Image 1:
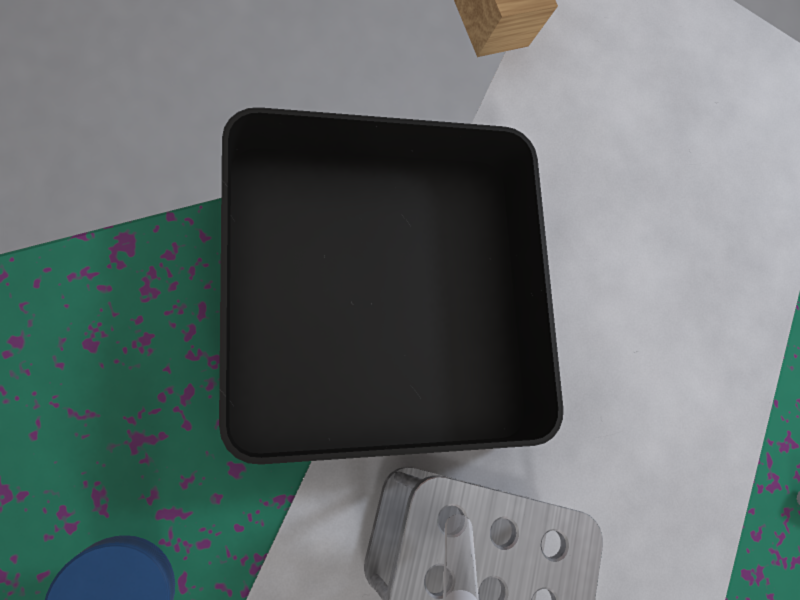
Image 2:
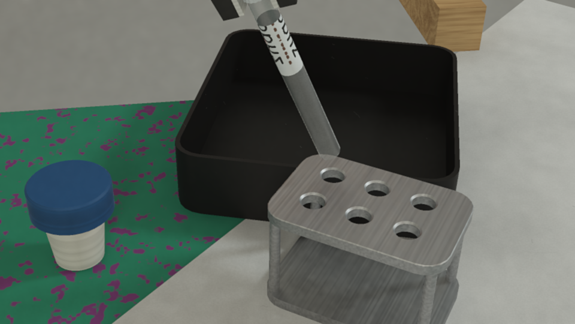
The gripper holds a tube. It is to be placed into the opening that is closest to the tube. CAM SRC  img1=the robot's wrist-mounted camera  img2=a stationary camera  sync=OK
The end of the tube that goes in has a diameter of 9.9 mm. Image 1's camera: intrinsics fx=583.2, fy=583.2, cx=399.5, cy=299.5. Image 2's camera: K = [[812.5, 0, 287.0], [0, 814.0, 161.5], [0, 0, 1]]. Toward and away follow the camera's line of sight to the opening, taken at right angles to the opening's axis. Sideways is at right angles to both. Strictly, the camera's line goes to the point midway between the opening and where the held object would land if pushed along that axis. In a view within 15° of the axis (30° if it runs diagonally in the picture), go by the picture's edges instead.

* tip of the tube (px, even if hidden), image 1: (458, 526)
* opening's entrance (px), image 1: (452, 520)
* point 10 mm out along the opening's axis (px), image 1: (461, 524)
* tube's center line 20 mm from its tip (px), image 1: (459, 552)
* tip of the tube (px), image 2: (330, 152)
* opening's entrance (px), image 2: (333, 175)
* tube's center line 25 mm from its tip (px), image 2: (312, 113)
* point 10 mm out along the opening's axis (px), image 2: (334, 156)
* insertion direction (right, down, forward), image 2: [-0.02, 0.82, 0.57]
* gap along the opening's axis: 12.2 mm
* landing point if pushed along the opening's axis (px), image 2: (329, 174)
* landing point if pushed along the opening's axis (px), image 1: (447, 521)

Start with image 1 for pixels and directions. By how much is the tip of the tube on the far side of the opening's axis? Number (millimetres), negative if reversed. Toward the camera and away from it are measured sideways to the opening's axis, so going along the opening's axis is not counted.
-1.6

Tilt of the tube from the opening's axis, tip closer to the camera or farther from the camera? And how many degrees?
11° farther

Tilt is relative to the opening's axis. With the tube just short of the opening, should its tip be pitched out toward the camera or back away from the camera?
Out toward the camera

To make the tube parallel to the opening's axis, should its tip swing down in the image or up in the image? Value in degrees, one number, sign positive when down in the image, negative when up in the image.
+21

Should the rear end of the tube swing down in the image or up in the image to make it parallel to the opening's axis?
up
